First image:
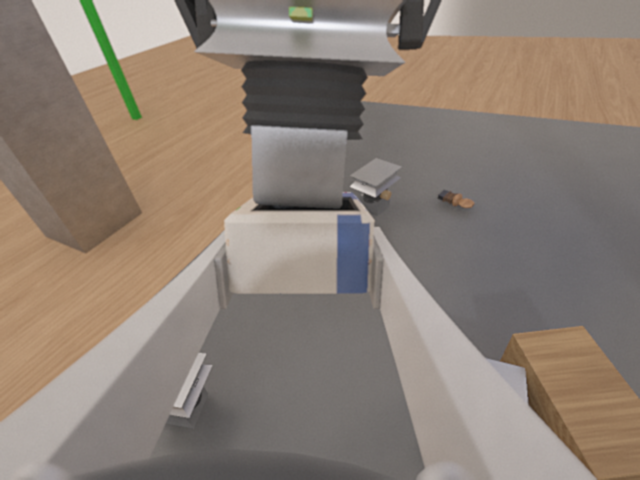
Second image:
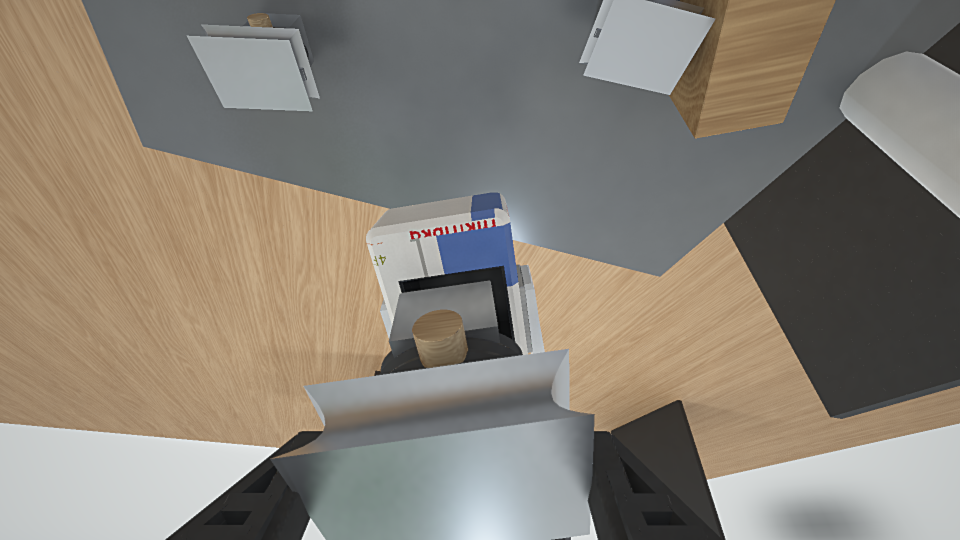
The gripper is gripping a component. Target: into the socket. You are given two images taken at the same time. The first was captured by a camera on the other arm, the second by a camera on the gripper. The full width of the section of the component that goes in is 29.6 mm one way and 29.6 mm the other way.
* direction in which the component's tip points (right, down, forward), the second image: [-0.06, -0.51, 0.86]
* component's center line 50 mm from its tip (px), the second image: [451, 453]
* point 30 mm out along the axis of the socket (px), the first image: [306, 117]
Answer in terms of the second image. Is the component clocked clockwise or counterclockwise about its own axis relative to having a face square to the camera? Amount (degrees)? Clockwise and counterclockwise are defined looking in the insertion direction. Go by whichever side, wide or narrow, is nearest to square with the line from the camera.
counterclockwise, 10°
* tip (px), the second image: [452, 320]
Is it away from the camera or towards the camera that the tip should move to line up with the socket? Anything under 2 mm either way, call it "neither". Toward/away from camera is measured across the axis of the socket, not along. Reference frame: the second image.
neither
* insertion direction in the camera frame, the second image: [0.00, -0.42, 0.91]
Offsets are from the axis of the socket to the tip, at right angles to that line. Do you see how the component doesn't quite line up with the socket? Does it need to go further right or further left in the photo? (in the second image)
It needs to go further right.
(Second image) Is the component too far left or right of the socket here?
left
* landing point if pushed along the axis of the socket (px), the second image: [453, 317]
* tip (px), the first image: [300, 196]
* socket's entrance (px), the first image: [307, 203]
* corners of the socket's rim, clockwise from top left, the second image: [401, 283], [501, 268], [514, 351], [424, 363]
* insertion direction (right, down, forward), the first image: [0.00, 0.97, 0.25]
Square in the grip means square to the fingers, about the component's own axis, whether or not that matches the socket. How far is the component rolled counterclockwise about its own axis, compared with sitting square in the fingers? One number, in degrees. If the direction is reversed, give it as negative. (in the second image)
7
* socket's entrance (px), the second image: [460, 318]
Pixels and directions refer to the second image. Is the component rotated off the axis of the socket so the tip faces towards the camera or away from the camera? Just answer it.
towards
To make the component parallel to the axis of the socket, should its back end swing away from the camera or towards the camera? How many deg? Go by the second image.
towards, 5°
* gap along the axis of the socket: 2.3 mm
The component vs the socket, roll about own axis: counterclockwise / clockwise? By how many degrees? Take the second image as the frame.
clockwise, 2°
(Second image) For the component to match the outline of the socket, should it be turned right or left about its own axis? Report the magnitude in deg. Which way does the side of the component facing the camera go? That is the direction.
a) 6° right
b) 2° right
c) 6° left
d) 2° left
d
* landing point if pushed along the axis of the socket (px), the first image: [300, 202]
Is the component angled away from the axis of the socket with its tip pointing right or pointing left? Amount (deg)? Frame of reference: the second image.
left, 4°
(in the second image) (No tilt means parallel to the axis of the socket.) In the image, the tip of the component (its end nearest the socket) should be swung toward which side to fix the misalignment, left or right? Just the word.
right
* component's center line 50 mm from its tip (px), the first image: [305, 45]
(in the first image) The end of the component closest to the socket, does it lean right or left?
It leans left.
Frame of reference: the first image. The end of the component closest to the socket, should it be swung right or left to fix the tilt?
It should be swung right.
